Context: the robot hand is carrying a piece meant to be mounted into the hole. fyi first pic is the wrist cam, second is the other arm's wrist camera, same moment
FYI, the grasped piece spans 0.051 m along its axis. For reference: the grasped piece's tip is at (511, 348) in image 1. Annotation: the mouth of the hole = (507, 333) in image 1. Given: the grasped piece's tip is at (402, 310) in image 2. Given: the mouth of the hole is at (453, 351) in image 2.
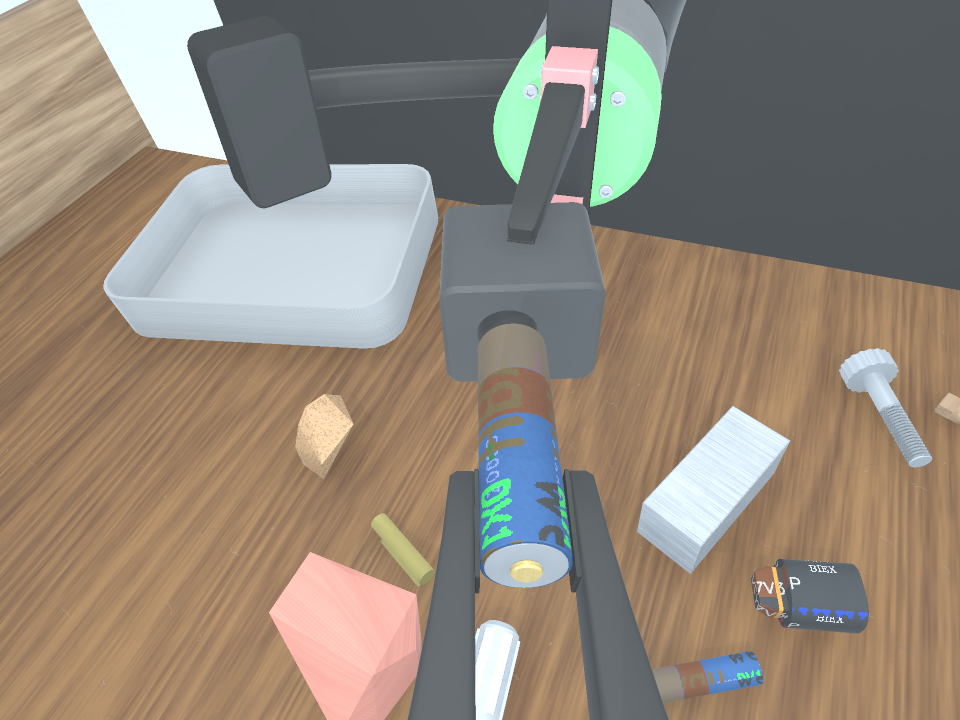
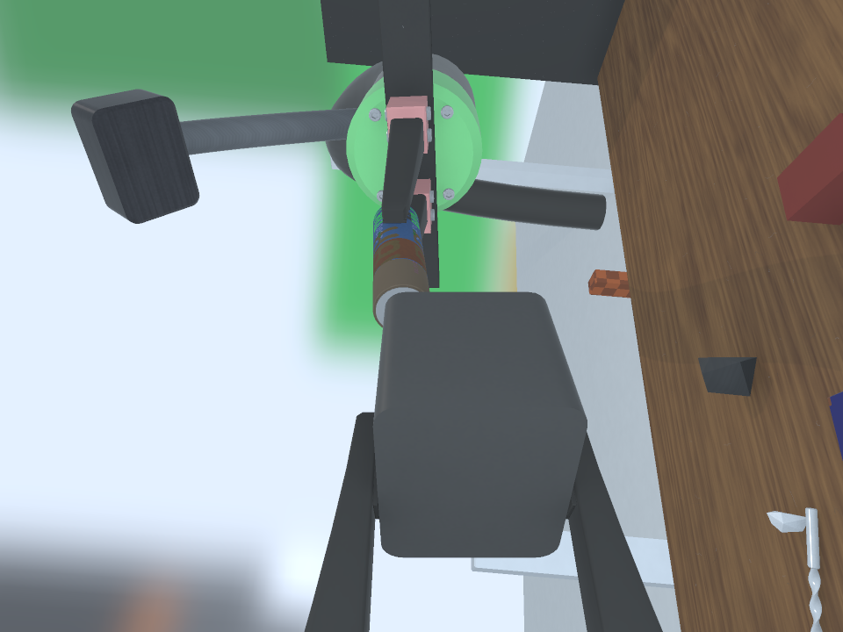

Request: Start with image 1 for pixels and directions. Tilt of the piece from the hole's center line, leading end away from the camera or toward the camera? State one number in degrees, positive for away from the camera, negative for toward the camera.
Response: 4

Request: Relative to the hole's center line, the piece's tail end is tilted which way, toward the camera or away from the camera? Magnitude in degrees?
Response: Toward, 4°

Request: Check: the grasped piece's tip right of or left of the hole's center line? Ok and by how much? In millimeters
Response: Right, 0.7 mm

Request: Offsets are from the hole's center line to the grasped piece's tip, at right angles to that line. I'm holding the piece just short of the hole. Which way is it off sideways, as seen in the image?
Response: Right.

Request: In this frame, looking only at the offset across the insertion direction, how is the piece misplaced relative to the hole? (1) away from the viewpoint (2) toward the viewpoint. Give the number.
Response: 2

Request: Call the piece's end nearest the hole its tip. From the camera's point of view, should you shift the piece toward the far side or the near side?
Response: The far side
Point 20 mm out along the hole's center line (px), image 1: (511, 396)
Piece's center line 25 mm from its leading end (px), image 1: (517, 440)
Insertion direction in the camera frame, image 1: [-0.01, -0.73, 0.69]
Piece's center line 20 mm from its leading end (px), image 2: (399, 269)
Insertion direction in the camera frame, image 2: [0.00, 0.56, -0.83]
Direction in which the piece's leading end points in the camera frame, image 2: [0.07, 0.56, -0.83]
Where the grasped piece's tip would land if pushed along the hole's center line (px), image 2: (400, 352)
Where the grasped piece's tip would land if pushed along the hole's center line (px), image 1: (508, 297)
